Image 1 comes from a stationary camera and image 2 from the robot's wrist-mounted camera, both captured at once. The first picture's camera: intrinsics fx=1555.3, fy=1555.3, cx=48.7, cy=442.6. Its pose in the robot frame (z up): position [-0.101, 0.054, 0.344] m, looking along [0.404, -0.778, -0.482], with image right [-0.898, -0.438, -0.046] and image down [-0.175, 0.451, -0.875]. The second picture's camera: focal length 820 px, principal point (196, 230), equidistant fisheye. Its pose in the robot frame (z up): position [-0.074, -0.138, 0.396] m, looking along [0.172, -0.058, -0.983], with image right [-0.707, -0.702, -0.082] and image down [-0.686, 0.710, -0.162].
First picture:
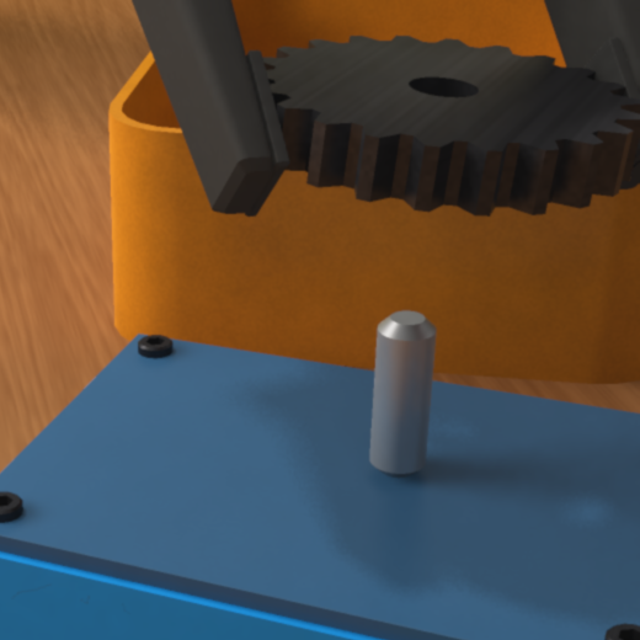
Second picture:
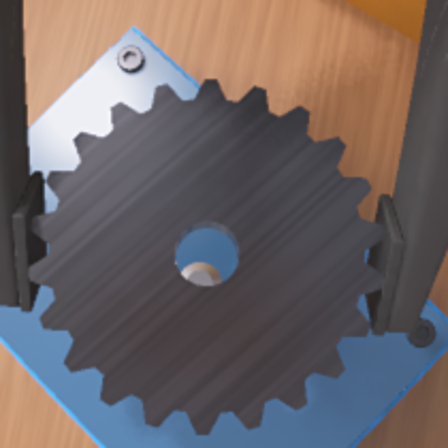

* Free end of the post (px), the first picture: (407, 317)
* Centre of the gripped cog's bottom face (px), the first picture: (433, 146)
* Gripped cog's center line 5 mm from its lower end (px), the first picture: (440, 109)
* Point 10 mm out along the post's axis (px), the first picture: (412, 249)
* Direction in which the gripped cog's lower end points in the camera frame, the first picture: [-0.04, 0.87, 0.49]
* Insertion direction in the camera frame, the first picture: [0.05, 0.88, 0.48]
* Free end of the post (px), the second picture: (199, 283)
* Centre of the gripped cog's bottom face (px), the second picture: (206, 258)
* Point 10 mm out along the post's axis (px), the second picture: (194, 277)
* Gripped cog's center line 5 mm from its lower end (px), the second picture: (206, 255)
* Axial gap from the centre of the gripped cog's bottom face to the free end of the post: 23 mm
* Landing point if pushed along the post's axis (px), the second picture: (216, 275)
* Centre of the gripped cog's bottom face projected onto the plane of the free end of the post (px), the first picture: (421, 310)
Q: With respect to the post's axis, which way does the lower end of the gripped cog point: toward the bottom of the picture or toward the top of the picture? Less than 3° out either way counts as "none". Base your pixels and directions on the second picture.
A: none
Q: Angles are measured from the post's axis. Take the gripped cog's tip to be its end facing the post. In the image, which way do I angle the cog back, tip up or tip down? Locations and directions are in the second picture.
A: Tip down
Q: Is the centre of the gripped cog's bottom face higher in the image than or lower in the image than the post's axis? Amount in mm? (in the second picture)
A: Higher, 1 mm
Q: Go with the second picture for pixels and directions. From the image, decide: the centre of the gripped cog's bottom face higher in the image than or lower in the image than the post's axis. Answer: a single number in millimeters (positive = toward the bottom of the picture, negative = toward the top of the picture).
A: -1
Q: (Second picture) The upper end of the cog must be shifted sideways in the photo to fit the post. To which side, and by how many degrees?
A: Left, 4°
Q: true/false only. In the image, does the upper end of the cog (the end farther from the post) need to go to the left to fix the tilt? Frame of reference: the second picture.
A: true
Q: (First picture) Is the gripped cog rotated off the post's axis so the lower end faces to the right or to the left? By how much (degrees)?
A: Left, 5°
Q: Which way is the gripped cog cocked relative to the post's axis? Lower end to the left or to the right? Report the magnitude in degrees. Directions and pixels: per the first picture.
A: Left, 5°
